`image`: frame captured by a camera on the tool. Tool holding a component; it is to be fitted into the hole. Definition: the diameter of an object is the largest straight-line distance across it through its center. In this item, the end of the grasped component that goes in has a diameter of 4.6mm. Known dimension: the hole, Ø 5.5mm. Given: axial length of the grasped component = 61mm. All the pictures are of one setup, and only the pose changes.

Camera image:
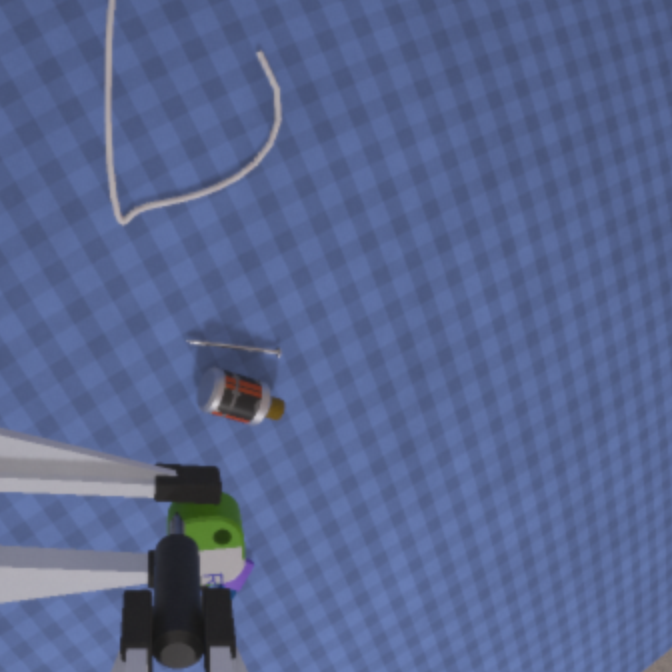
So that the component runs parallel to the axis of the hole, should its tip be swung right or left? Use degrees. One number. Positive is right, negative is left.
0

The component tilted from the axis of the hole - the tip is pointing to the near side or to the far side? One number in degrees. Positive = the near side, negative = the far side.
0

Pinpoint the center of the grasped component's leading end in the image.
(176, 512)

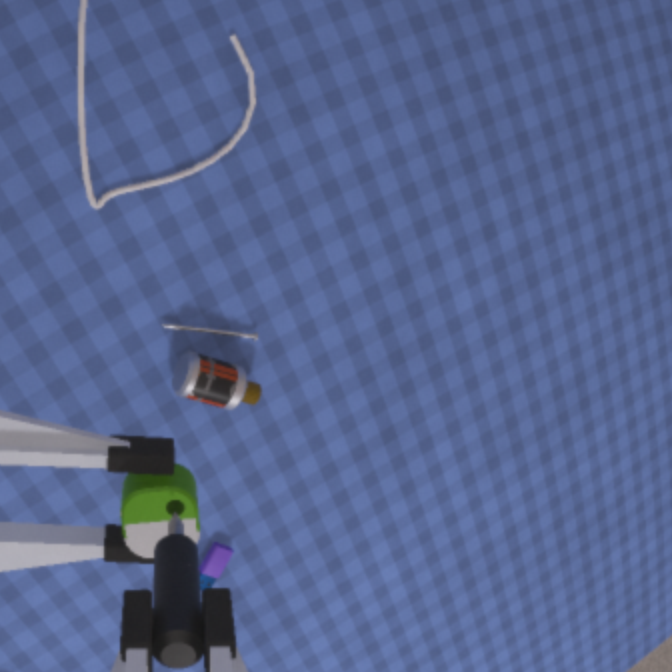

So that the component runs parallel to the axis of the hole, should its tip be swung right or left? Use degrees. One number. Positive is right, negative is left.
0

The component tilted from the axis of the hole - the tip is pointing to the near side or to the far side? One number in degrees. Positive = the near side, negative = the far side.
0

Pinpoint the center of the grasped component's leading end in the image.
(175, 513)

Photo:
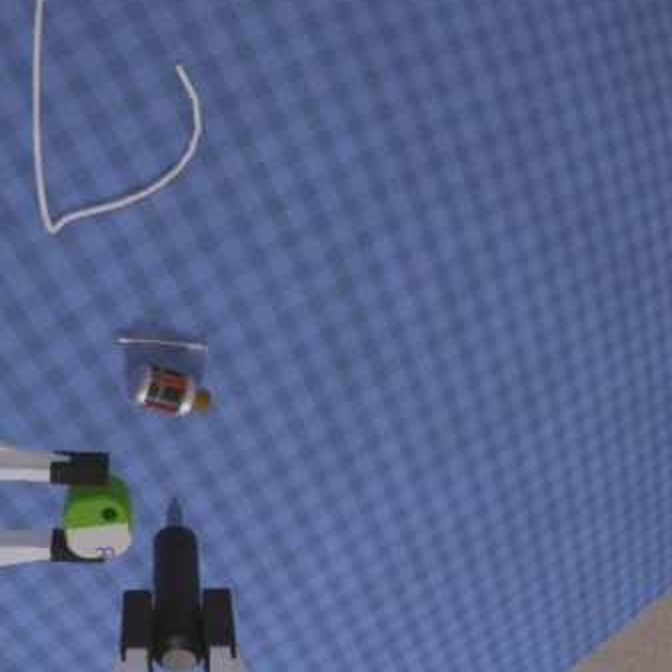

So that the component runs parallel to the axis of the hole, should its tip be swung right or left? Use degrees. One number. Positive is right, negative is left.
-1

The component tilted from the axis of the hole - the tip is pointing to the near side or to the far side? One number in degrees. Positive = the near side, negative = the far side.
6

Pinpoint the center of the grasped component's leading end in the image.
(174, 497)

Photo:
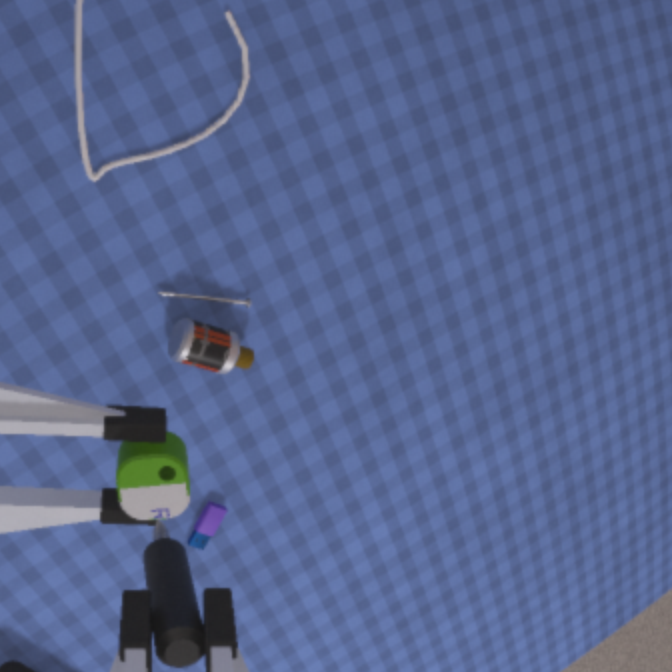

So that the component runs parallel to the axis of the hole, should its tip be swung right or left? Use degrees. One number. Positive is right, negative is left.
5

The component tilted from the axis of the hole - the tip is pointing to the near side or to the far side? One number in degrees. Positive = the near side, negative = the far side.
-6

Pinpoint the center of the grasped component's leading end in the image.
(158, 520)

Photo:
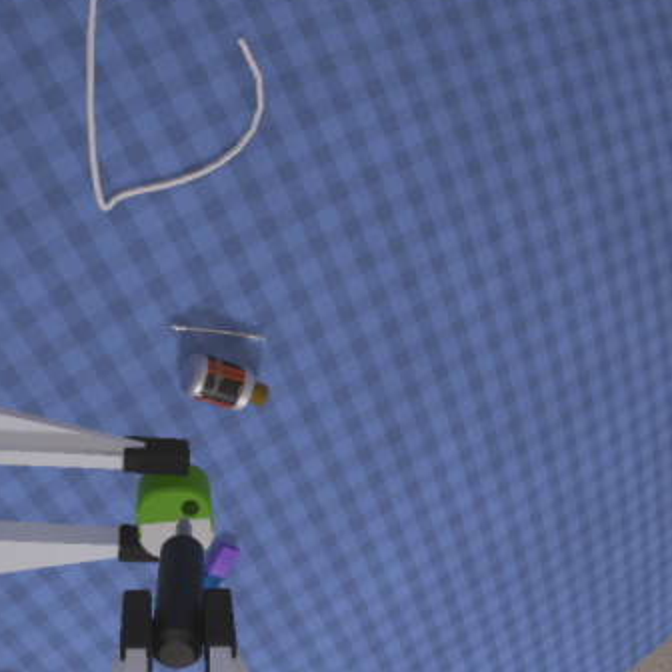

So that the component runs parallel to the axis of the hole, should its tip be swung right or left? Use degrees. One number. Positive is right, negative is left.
-3

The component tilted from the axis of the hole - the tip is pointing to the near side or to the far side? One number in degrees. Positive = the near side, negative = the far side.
-1

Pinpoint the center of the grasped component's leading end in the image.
(184, 514)
